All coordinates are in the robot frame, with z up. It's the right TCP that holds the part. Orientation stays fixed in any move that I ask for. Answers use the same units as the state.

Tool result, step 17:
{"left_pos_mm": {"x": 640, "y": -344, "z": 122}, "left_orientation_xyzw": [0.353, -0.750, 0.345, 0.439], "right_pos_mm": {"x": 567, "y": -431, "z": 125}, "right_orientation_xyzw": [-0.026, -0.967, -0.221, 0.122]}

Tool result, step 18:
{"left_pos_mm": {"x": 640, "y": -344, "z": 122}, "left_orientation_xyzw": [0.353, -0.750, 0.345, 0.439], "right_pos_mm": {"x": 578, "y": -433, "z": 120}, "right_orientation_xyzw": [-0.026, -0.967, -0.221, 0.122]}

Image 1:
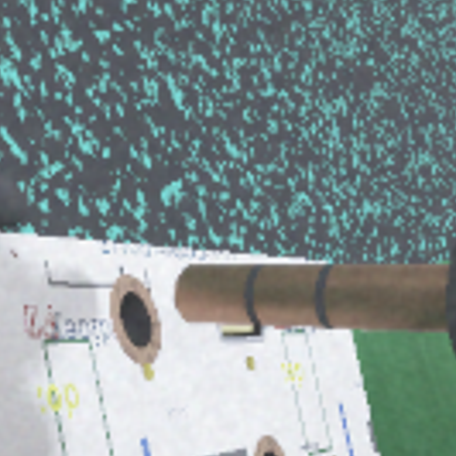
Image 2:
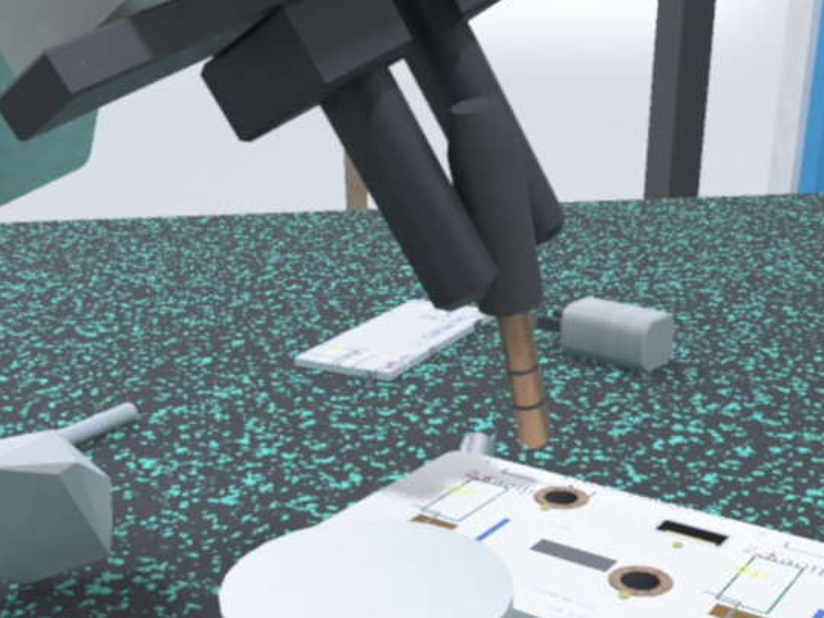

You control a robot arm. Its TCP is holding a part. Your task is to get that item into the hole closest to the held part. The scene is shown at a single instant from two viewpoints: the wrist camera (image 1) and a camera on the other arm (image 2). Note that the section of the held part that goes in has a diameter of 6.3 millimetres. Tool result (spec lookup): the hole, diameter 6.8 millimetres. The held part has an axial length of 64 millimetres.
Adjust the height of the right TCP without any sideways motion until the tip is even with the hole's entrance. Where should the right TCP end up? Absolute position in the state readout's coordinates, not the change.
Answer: {"x": 578, "y": -433, "z": 110}

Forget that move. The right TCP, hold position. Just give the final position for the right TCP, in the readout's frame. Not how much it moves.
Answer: {"x": 578, "y": -433, "z": 120}
